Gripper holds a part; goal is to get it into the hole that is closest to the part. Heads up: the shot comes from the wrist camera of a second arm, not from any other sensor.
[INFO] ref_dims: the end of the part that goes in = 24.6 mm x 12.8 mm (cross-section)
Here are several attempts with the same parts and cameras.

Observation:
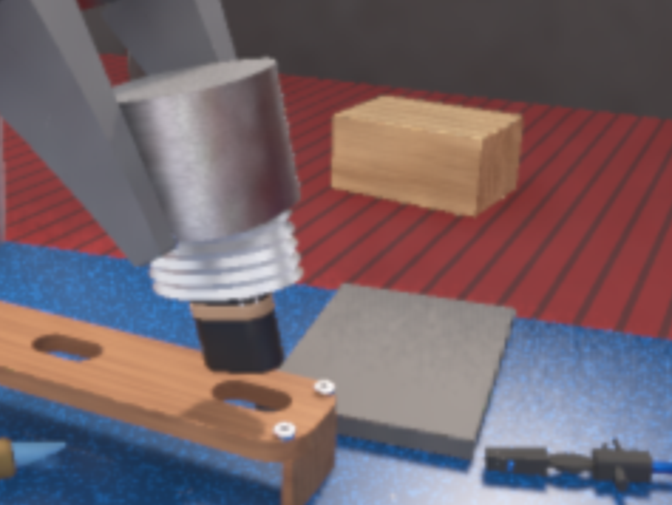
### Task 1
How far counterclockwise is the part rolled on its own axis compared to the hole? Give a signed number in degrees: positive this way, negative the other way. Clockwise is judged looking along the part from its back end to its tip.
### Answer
0
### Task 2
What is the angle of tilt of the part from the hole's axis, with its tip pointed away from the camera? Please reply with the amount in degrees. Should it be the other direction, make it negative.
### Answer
-4
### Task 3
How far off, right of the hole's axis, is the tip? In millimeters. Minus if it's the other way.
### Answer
-2
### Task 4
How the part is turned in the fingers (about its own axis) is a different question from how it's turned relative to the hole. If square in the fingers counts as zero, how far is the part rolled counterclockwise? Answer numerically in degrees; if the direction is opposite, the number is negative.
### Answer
0
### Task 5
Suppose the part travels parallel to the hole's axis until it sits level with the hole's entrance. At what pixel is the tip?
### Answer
(245, 398)

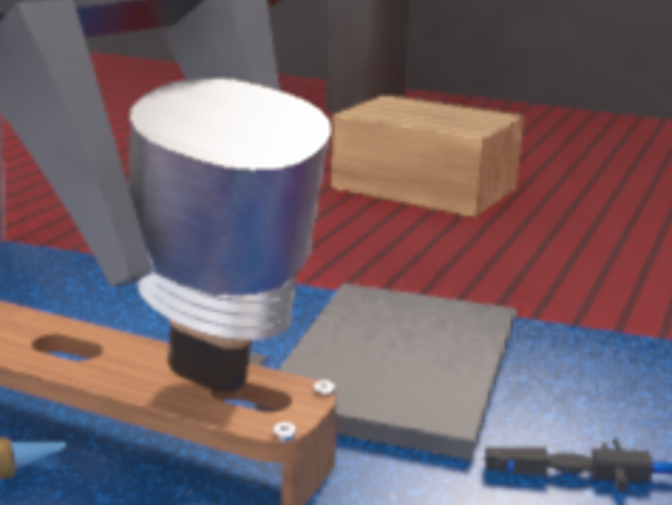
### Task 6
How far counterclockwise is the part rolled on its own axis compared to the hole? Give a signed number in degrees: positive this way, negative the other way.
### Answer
2
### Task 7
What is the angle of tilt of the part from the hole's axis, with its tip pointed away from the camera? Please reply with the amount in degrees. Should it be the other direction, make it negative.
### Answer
11
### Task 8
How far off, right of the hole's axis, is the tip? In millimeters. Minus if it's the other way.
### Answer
-13
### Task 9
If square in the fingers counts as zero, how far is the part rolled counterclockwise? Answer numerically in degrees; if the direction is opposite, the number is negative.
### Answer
20
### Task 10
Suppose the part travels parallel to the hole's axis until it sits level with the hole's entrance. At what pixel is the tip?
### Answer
(207, 386)

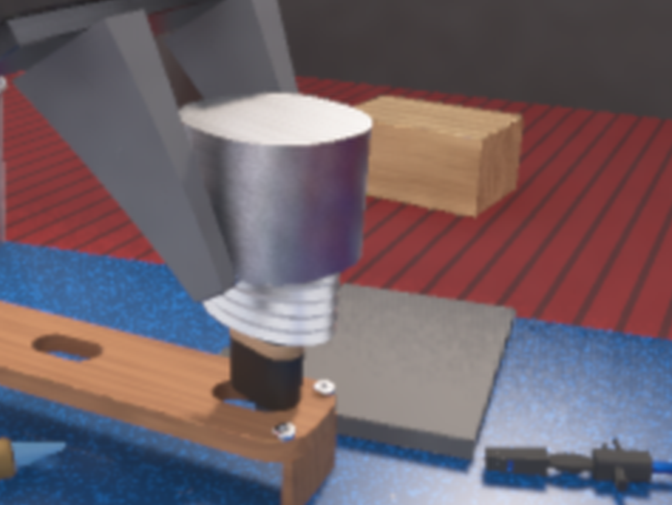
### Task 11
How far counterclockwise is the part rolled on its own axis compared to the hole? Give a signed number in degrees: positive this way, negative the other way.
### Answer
-20
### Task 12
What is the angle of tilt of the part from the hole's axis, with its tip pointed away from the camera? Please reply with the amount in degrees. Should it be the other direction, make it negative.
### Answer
1
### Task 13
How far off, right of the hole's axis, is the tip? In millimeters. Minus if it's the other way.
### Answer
4
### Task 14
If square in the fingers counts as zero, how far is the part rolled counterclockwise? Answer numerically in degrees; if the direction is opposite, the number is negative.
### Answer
-20
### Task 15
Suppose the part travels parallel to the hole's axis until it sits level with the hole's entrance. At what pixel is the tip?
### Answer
(265, 397)

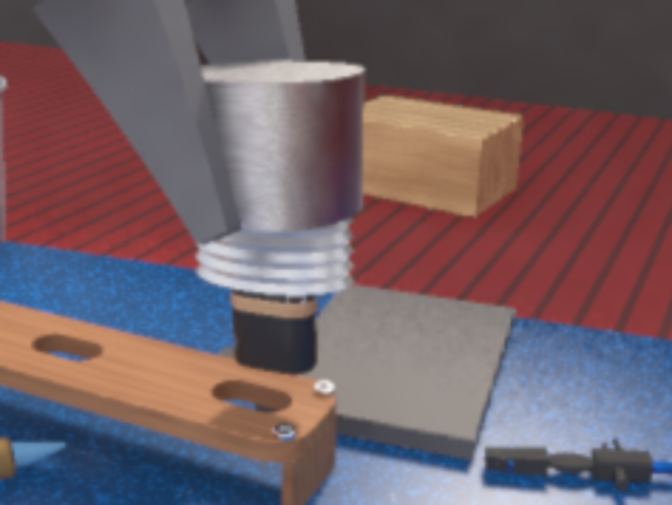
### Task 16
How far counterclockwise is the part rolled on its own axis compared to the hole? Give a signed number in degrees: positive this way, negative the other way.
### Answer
0
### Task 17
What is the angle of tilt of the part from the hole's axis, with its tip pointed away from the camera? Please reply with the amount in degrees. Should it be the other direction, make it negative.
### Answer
-5
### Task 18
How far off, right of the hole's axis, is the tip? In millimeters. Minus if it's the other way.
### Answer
7
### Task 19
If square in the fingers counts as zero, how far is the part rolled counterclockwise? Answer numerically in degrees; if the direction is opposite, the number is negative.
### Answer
0
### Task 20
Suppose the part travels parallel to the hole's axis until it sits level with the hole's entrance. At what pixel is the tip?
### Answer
(274, 400)
